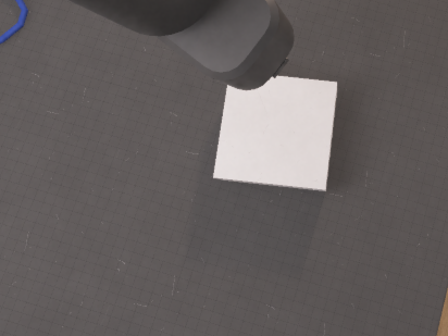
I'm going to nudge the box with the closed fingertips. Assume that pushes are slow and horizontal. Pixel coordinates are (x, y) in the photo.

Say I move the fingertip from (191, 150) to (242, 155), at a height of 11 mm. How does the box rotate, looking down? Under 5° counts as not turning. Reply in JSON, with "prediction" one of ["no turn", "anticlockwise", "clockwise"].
{"prediction": "anticlockwise"}
